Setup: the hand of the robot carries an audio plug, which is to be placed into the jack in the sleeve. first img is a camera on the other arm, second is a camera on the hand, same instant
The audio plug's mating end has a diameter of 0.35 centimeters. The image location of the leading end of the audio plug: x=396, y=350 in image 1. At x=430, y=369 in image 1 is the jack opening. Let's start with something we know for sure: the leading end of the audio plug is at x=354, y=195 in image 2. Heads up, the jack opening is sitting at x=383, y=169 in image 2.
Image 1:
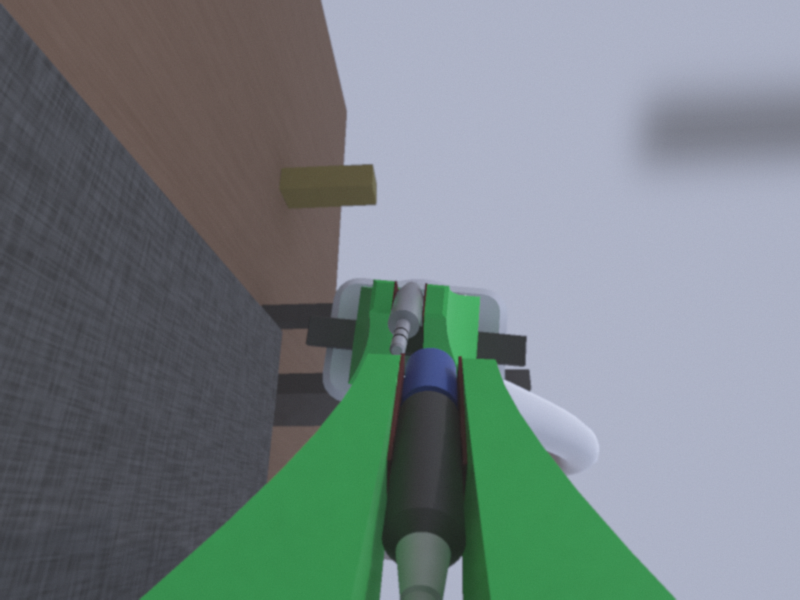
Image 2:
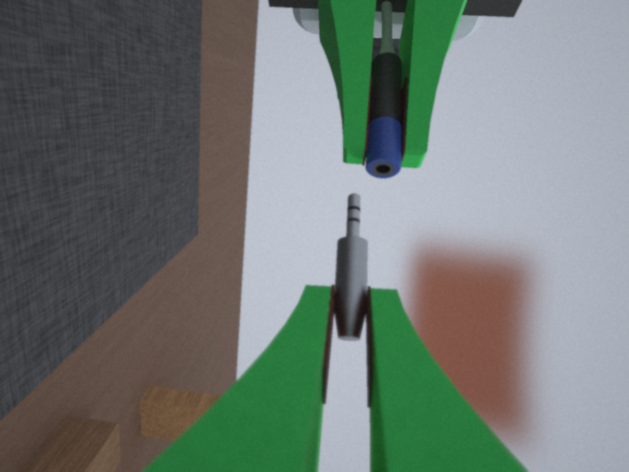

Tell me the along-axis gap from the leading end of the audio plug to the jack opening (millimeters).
10.5 mm
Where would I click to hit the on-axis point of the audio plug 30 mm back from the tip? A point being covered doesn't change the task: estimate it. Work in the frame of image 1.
x=409, y=300
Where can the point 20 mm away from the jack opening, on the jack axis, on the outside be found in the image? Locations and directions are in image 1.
x=432, y=329
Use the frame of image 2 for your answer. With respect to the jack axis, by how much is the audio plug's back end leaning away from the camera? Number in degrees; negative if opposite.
+2
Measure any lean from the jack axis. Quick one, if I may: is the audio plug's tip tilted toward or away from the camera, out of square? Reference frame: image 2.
Toward
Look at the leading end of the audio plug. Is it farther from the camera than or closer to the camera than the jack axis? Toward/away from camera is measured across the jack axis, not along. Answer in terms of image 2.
closer
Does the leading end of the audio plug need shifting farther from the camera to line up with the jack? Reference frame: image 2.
yes
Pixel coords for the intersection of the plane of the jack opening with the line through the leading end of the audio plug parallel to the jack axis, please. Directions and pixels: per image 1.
x=392, y=373
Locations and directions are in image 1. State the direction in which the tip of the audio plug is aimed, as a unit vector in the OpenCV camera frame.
[-0.10, 0.36, -0.93]
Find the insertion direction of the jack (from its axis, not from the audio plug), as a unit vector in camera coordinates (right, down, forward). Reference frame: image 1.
[-0.07, 0.34, -0.94]
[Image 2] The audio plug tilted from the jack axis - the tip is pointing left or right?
left
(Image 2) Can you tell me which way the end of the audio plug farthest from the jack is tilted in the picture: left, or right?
Right
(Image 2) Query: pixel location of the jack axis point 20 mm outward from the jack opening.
x=380, y=230
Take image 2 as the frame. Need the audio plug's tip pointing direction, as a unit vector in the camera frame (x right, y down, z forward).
[0.07, -0.90, 0.43]
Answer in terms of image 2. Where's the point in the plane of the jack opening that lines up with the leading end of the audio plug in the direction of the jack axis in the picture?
x=356, y=164
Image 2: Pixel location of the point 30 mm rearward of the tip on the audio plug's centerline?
x=350, y=303
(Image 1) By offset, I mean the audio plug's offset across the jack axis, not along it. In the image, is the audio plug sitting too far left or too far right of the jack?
Left
